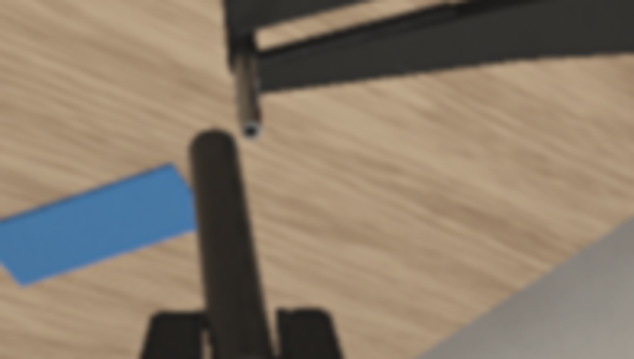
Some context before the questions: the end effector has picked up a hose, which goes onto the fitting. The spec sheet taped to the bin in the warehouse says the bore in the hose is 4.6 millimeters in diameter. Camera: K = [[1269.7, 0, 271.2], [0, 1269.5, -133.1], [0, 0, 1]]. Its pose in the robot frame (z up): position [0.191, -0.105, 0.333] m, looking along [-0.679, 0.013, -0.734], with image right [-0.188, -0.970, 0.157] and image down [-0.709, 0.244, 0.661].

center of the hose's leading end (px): [213, 149]
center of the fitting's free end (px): [251, 131]
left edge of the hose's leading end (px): [187, 152]
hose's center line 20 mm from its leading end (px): [224, 227]
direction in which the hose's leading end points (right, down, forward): [-0.12, -0.34, 0.93]
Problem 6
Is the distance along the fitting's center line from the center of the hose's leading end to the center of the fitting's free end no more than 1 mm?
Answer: yes
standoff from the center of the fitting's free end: 0 mm
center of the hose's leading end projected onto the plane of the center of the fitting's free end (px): [213, 148]
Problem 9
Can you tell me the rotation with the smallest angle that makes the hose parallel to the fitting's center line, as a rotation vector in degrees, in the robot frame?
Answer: [-2, 0, 1]
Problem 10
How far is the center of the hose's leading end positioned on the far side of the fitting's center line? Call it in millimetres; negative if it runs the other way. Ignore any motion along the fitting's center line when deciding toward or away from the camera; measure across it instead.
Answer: 2
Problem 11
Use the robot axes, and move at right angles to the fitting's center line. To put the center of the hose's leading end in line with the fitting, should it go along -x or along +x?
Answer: +x
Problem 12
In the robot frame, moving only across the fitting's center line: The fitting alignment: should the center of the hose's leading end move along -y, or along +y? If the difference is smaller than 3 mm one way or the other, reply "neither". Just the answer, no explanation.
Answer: -y
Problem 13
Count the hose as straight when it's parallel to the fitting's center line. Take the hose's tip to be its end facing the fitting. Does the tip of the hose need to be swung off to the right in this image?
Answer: Yes.
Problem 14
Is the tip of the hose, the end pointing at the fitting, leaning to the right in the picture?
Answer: No
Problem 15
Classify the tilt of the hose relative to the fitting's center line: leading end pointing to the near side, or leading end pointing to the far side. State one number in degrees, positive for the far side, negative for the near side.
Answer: 0
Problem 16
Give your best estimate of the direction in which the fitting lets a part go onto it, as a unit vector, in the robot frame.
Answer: [-0.38, 0.00, -0.93]
